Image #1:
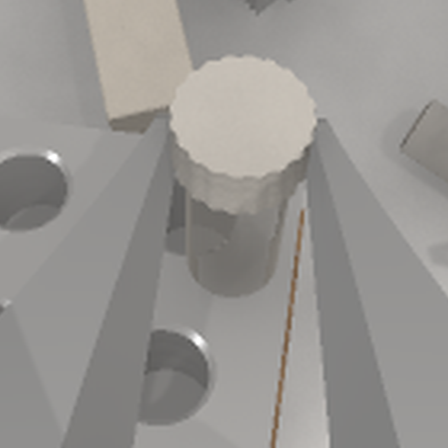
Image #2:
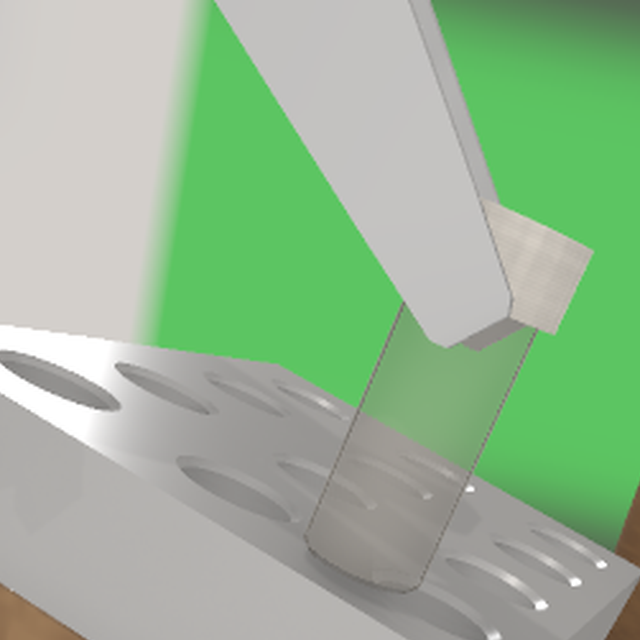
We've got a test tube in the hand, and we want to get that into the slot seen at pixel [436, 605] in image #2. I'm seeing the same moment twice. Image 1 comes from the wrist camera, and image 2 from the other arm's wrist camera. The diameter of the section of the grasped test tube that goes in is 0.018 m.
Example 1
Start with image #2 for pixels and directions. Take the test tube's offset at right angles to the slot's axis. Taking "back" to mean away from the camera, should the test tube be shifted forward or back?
back
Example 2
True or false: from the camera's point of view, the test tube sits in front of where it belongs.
True
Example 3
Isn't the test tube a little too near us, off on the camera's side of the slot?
Yes
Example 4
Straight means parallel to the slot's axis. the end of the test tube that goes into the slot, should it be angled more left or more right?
left
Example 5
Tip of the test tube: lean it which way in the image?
Left
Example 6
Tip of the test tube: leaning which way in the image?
Right
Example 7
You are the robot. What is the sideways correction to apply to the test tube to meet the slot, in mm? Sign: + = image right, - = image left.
+12.5 mm
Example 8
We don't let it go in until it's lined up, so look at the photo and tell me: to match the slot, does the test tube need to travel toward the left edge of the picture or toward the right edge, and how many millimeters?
Toward the right edge, 12.5 mm
